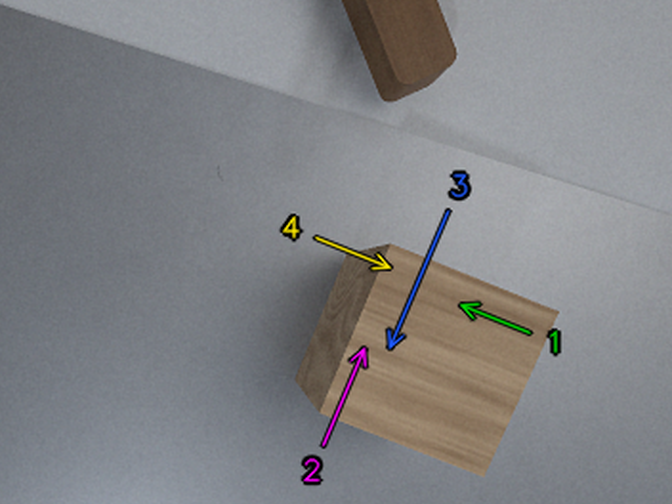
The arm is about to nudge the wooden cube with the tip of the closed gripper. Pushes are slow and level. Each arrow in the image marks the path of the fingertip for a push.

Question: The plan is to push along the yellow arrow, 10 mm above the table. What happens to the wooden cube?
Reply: It slides, and turns clockwise by about 25° (seen from above).
